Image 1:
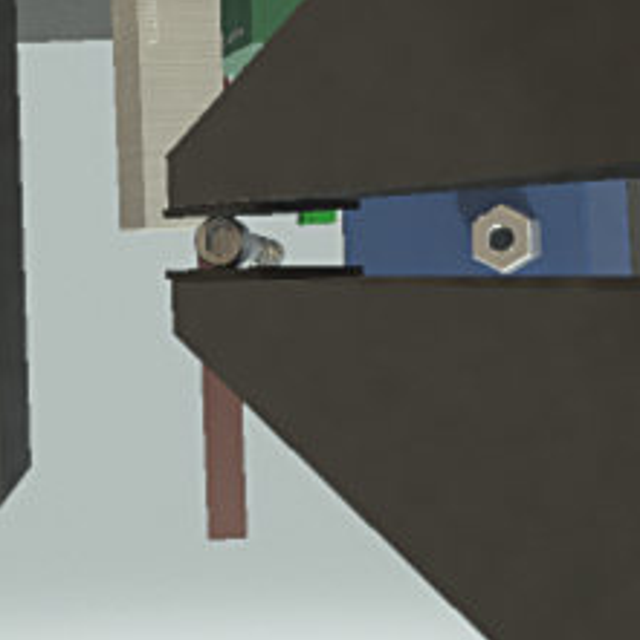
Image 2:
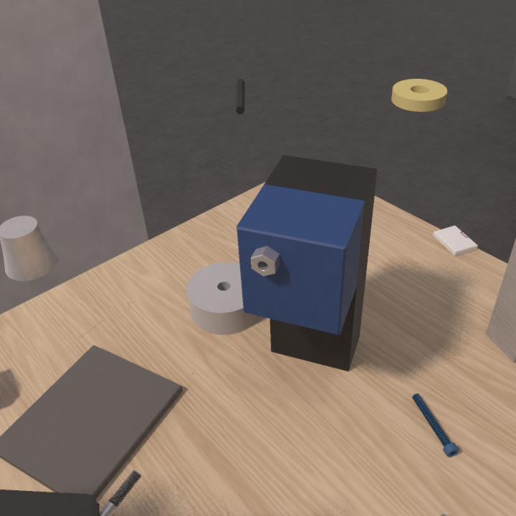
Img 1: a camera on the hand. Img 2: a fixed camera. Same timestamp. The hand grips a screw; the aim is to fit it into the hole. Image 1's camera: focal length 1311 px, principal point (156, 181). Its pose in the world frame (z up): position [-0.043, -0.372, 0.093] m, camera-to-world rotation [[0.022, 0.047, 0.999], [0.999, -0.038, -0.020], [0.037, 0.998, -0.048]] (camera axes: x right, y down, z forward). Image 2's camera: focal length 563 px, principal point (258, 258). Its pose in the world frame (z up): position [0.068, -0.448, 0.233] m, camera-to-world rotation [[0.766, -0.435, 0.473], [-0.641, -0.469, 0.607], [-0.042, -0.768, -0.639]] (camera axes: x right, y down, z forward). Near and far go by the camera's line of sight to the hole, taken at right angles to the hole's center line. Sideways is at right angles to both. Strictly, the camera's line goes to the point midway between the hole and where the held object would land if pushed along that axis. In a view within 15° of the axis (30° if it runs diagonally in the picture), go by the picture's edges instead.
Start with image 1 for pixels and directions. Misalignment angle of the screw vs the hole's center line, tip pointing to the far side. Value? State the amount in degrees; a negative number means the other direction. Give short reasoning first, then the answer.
Tip at (270, 253)
10 mm back along its center line: (246, 247)
If it were straight, that would be at (224, 256)
The difference has a component of 20.6 px to the near side
At about 9.42 px/mm, that's 20.6 / 9.42 = 2.2 mm
Its rear end leans asin(2.2 / 10) = 13° that way, so its tip points to the far side
Answer: 13
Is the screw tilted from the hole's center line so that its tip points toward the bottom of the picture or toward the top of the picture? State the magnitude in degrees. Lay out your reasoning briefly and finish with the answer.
Tip at (270, 253)
10 mm back along its center line: (246, 247)
If it were straight, that would be at (224, 256)
The difference has a component of 7.3 px toward the top of the picture
At about 10.57 px/mm, that's 7.3 / 10.57 = 0.7 mm
Its rear end leans asin(0.7 / 10) = 4° that way, so its tip points toward the bottom of the picture
Answer: down, 4°
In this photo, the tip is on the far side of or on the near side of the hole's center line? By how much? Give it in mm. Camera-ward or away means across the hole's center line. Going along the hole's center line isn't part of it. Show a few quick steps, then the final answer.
Image 1: tip at (270, 253), hole at (500, 238)
Image 2: tip at (137, 473), hole at (262, 266)
Let g be the gap along the axis, d the offset away from image 1's camera, and s the offset downward in image 1
s ≈ 0.3 mm
In image 1 it looks 22.5 mm out along the axis: 0.28 g + 0.96 d = 22.5
In image 2 it looks 64.3 mm out along the axis: 0.71 g - 0.29 d - 0.64 s = 64.3
Solving: g = 89.7 mm, d = -2.7 mm
Answer: near side, 2.7 mm
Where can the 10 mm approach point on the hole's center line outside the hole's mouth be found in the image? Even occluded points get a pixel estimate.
(481, 239)
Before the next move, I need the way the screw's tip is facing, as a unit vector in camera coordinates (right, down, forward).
[0.32, 0.11, 0.94]
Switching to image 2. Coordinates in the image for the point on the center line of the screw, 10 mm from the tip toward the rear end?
(111, 505)
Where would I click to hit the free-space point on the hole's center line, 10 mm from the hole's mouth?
(253, 283)
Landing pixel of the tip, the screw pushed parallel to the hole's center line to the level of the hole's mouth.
(256, 264)
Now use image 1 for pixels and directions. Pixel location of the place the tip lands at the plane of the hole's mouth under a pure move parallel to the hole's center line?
(517, 239)
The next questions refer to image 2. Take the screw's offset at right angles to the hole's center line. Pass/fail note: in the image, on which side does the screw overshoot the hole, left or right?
Left
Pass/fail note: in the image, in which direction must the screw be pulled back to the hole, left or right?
Right
